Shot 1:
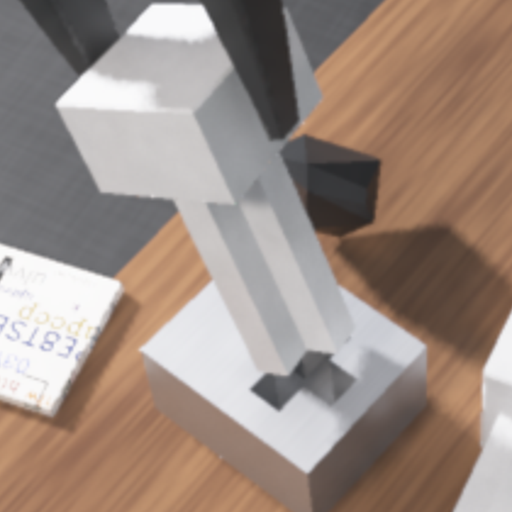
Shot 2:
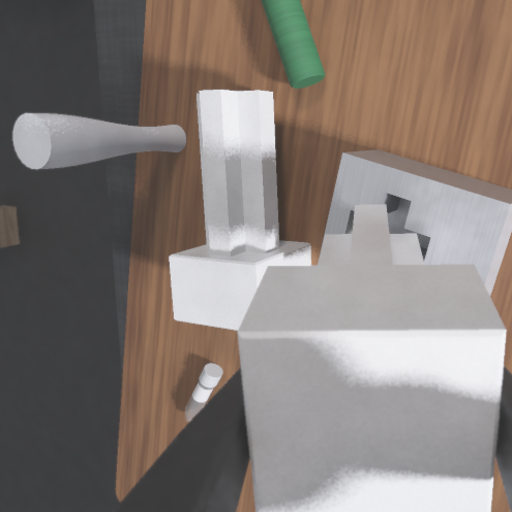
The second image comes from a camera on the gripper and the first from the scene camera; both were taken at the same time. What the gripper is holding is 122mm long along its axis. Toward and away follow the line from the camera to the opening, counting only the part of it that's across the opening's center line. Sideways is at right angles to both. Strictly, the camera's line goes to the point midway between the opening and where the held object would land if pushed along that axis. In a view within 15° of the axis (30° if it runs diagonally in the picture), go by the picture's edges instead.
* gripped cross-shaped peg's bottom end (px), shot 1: (301, 334)
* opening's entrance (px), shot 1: (301, 362)
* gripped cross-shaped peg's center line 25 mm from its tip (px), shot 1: (277, 282)
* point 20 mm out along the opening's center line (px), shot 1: (298, 333)
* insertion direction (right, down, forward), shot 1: [-0.04, 0.60, 0.80]
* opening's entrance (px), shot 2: (385, 237)
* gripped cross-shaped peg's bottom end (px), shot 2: (370, 248)
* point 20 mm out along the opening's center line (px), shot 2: (368, 246)
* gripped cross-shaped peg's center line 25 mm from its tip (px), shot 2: (371, 270)
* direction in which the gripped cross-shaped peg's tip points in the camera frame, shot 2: [0.00, -0.33, 0.94]
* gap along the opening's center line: 17 mm
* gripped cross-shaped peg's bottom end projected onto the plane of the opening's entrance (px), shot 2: (385, 240)
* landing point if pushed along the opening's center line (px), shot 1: (304, 359)

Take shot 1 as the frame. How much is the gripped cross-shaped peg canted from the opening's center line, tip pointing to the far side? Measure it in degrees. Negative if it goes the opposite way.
-20

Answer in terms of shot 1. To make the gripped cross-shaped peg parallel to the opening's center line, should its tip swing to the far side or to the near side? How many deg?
20° to the far side

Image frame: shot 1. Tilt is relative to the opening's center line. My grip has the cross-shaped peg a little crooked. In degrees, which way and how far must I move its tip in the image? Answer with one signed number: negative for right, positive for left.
14°

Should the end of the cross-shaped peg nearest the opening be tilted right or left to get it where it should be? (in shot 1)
left

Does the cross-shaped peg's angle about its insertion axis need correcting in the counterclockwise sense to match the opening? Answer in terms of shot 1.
No.

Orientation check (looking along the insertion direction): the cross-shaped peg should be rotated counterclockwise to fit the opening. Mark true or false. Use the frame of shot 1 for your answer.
False

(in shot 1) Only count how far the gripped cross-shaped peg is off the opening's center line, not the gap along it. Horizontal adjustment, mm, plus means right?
-1 mm

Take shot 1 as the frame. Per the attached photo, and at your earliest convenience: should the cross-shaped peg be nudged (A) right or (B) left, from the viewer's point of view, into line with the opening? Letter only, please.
B

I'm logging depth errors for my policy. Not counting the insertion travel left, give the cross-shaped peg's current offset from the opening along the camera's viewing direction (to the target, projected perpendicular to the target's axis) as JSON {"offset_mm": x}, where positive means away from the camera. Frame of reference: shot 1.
{"offset_mm": 1}

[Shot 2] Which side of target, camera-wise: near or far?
Far.

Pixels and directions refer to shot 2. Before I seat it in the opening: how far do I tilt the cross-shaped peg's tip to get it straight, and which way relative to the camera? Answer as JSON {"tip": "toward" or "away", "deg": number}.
{"tip": "toward", "deg": 16}

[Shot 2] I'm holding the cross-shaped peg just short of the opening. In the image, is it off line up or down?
down

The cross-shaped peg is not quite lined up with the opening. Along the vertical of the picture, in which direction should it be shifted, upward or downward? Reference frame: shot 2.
Upward
